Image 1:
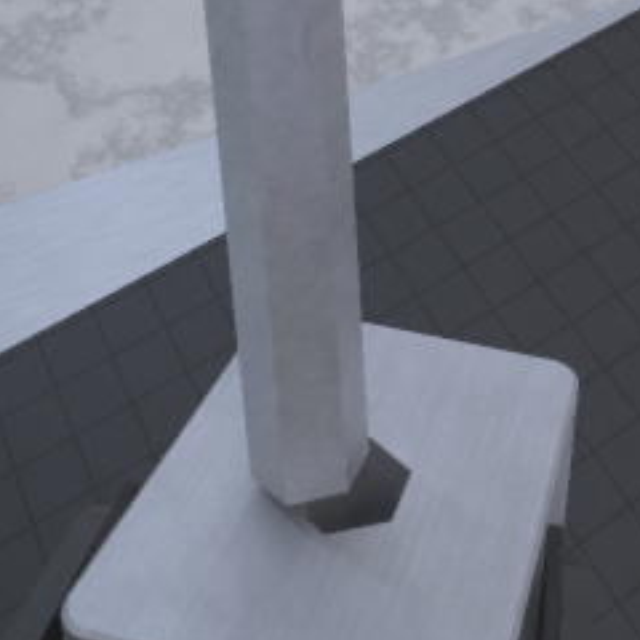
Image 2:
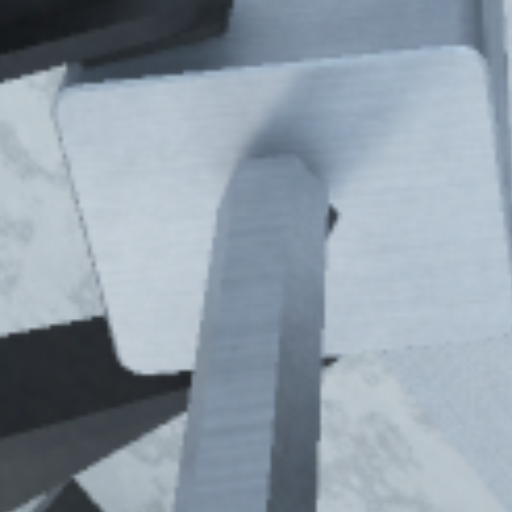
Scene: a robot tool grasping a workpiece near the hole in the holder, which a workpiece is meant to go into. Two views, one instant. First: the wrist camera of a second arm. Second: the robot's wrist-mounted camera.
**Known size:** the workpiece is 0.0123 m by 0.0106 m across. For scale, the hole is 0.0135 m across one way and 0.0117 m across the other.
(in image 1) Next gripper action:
Tilt the workpiece's back end 3° right and 5° towards the camera, pivoting on its tip. Shift the workpiece 4 mm right and 2 mm towards the camera. Then guide it straight in.
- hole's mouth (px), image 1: [348, 483]
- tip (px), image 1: [310, 463]
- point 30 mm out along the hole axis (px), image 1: [350, 238]
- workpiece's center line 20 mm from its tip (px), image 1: [297, 294]
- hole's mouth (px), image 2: [280, 220]
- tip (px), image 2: [273, 198]
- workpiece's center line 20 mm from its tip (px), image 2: [263, 306]
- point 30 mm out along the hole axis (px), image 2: [251, 415]
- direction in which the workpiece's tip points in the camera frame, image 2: [-0.07, -0.35, 0.93]
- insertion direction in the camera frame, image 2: [-0.02, -0.44, 0.90]
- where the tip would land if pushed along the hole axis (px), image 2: [274, 190]
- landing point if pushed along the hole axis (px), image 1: [310, 474]
